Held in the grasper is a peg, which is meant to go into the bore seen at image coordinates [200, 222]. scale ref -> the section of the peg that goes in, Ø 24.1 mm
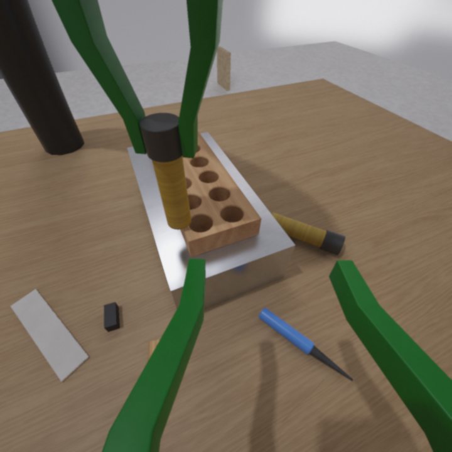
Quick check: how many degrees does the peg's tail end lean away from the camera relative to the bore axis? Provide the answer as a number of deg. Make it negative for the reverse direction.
0
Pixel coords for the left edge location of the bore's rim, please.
(188, 224)
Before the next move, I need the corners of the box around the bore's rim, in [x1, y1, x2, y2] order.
[188, 214, 212, 231]
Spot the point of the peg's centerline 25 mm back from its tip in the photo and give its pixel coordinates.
(175, 202)
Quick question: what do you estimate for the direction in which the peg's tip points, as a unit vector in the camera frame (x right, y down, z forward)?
[-0.01, 0.67, 0.74]
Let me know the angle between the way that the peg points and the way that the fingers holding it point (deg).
0
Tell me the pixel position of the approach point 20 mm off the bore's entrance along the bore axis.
(199, 208)
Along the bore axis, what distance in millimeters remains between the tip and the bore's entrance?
3.8 mm
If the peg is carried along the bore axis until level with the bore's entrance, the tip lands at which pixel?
(179, 223)
